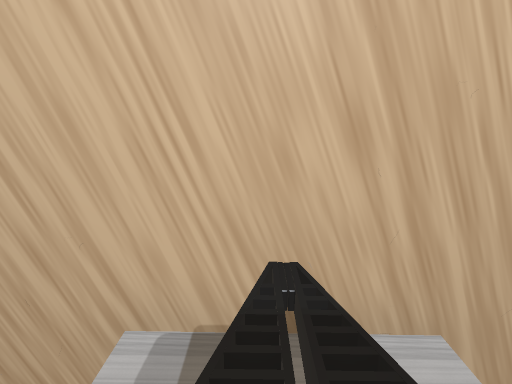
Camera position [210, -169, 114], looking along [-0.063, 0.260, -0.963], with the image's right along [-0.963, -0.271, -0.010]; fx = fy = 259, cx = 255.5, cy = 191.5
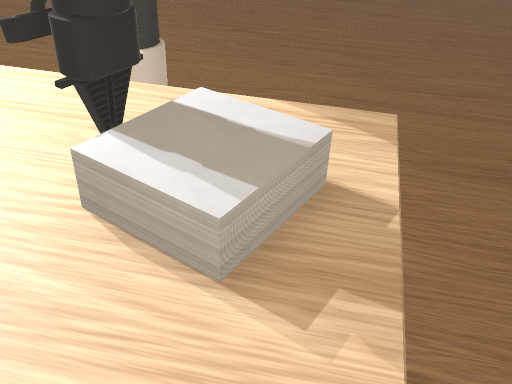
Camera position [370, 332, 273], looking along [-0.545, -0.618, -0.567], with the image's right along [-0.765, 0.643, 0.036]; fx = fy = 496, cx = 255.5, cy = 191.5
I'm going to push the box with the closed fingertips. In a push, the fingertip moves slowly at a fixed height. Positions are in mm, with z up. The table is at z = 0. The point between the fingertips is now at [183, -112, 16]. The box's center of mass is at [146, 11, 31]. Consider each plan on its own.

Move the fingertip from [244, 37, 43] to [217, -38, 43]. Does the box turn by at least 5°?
Yes

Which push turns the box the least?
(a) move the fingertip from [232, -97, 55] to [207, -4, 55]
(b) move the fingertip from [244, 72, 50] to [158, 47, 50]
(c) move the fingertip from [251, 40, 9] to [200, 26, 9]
(c)

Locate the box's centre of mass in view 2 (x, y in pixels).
[208, 167]
